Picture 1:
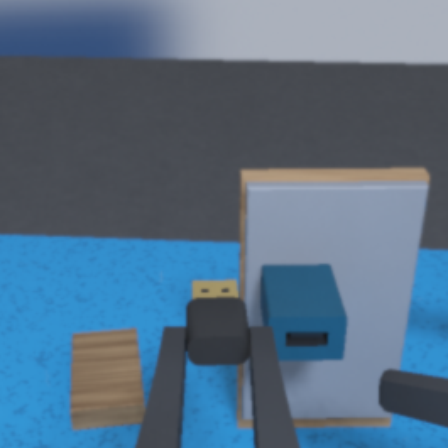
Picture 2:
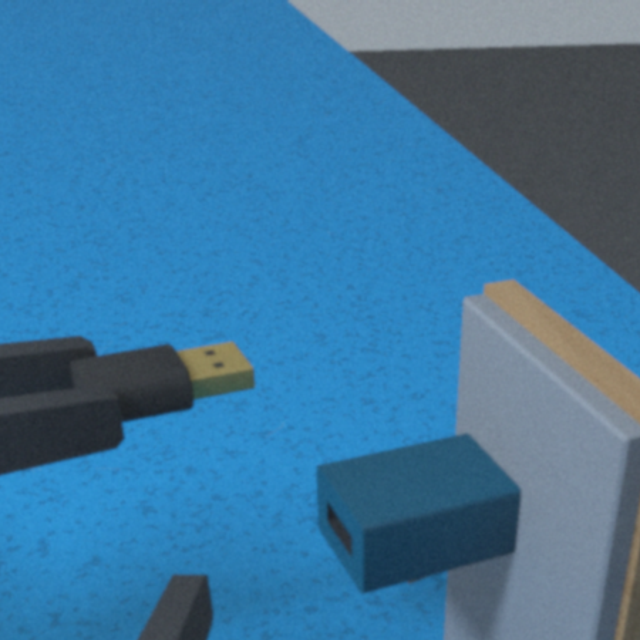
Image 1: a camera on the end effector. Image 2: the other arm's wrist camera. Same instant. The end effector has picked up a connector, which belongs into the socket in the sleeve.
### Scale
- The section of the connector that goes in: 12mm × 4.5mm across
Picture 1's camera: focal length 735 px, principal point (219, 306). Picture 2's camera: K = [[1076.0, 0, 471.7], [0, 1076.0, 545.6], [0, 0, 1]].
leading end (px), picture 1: (214, 287)
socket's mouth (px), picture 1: (306, 339)
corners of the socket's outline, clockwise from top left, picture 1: (285, 332), (328, 331), (327, 346), (285, 346)
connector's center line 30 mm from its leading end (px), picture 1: (218, 350)
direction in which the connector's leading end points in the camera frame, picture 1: [-0.04, -0.52, 0.85]
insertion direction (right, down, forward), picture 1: [-0.02, -0.52, 0.85]
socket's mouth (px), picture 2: (339, 528)
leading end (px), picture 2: (244, 364)
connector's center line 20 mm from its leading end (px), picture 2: (138, 383)
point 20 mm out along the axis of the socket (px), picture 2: (235, 553)
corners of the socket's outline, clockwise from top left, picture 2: (326, 500), (351, 536), (352, 558), (327, 521)
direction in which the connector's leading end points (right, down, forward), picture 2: [0.88, -0.24, 0.41]
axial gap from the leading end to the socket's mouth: 8.0 mm
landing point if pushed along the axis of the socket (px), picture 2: (284, 357)
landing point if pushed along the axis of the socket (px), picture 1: (214, 272)
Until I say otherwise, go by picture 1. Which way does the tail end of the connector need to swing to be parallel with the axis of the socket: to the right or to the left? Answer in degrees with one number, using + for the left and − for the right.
1
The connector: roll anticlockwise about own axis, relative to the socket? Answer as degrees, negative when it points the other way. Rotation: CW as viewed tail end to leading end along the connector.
0
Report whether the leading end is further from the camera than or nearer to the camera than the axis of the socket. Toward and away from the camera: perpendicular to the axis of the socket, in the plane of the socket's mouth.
nearer
